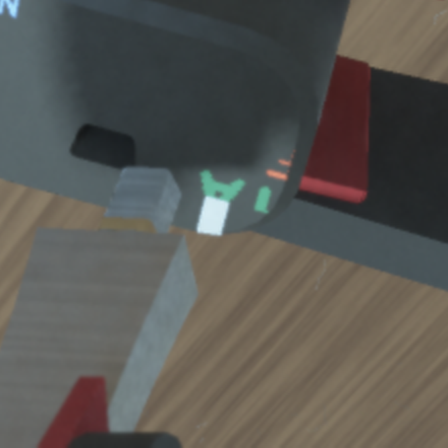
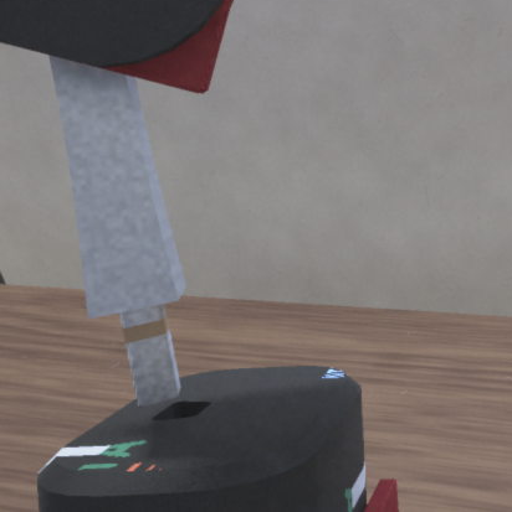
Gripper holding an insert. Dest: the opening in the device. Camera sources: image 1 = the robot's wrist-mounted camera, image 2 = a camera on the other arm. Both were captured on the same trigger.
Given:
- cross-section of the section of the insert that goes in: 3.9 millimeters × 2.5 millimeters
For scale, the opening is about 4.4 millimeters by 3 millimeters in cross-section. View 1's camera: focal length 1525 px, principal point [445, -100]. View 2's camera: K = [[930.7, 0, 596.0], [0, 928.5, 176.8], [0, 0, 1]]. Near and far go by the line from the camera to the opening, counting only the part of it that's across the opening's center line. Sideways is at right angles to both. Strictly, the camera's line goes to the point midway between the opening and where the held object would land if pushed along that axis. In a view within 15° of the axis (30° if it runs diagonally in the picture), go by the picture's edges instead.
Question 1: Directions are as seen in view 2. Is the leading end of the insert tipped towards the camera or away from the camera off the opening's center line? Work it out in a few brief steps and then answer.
If it were straight, the insert would be seen about 75° from end-on
It's seen about 79° from end-on
Its tail end leans 79 - 75 = 4° away from the camera, so its leading end points towards the camera
=> Towards

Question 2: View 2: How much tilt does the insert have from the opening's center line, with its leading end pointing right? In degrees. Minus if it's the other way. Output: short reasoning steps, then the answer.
Leading end at [160, 397]
20 mm back along its center line: [102, 105]
If it were straight, that would be at [141, 102]
The difference has a component of 39.9 px left
At about 16.86 px/mm, that's 39.9 / 16.86 = 2.4 mm
Its tail end leans asin(2.4 / 20) = 7° that way, so its leading end points right
=> 7

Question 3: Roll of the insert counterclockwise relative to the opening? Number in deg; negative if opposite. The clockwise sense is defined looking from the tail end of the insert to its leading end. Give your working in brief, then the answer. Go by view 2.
Across its leading end, its midline runs from [140, 401] to [180, 392]
Matched to the opening, that would run from [142, 400] to [178, 394]
So it's rolled about 19° counterclockwise
=> 19

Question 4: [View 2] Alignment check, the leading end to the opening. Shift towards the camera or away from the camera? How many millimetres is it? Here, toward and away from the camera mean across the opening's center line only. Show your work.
View 2: leading end at [160, 397], opening at [183, 410]
View 1: leading end at [149, 181], opening at [104, 146]
Let g be the gap along the axis, d the offset away from view 2's camera, and s the offset to the right in view 2
s ≈ -1.4 mm
In view 2 it looks 1.1 mm out along the axis: 0.96 g + 0.27 d = 1.1
In view 1 it looks 3.5 mm across the axis (right is positive): -0.84 d - 0.54 s = 3.5
Solving: g = 2.1 mm, d = -3.3 mm
=> Away, 3.3 mm

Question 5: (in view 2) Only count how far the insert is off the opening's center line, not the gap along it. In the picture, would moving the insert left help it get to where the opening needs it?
No

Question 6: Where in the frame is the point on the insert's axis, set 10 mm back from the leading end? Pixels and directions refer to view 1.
[101, 303]

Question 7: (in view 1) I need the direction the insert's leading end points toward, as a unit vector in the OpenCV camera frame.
[0.12, -0.57, 0.81]

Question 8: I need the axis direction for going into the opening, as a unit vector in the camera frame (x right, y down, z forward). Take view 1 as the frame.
[0.08, -0.46, 0.88]

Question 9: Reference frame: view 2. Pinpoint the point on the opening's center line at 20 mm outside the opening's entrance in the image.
[166, 131]

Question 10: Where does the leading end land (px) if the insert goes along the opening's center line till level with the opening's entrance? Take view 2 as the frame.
[162, 426]

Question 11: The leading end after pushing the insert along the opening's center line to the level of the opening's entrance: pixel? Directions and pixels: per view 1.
[157, 161]
